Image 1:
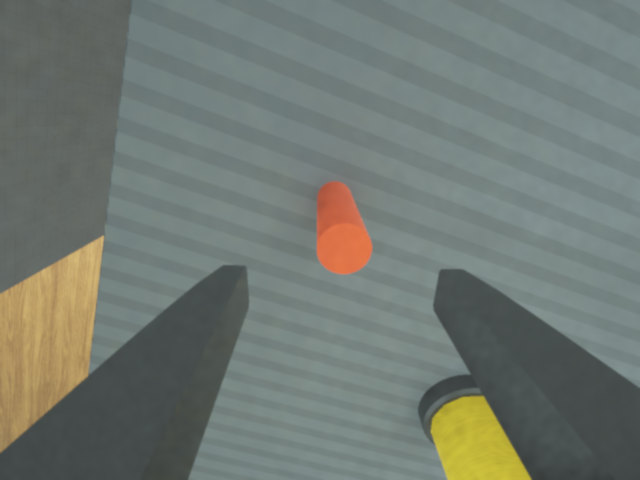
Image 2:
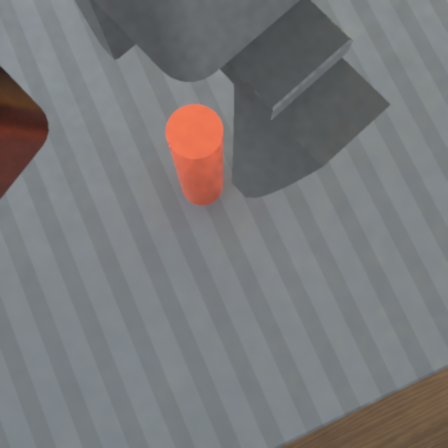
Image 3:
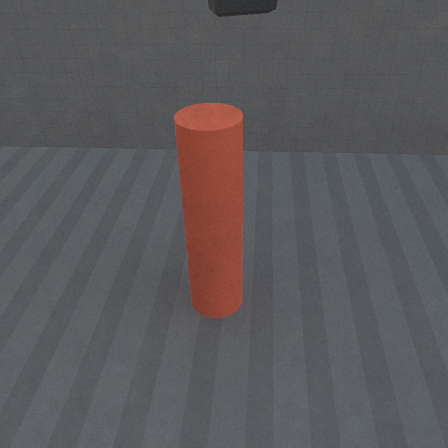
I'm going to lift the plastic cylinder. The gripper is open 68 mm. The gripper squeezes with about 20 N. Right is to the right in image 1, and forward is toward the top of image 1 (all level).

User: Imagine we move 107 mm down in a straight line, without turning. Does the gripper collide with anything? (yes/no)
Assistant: no
